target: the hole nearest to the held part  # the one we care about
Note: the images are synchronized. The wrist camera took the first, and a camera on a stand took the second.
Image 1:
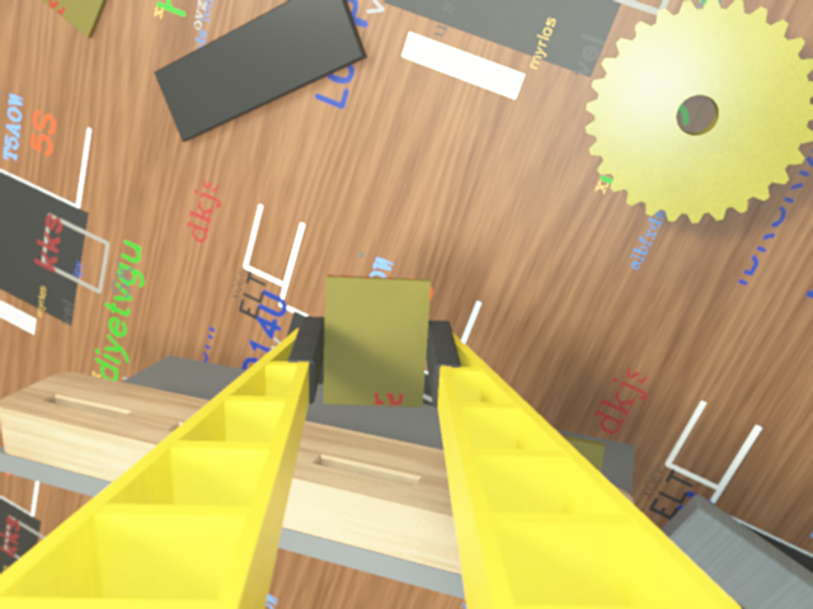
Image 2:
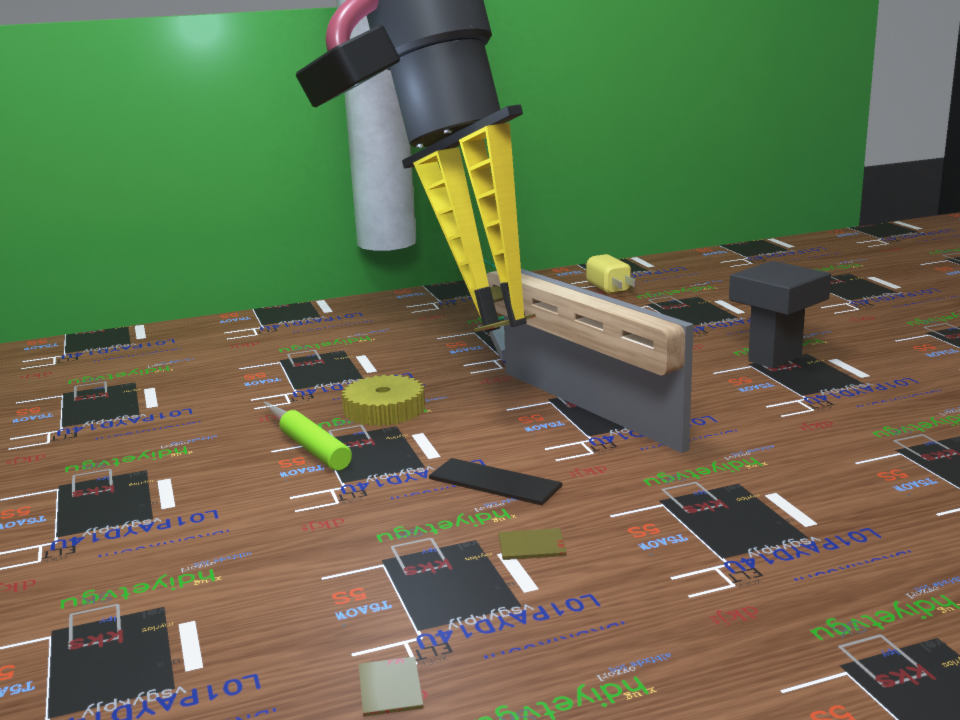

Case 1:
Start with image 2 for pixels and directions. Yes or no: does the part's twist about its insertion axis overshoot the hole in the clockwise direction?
No
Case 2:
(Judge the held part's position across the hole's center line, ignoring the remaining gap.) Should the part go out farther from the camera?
No
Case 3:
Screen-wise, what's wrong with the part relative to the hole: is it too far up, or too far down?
It's too far down on the screen.
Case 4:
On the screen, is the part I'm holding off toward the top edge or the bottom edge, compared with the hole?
bottom
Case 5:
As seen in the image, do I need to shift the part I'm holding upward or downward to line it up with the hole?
upward
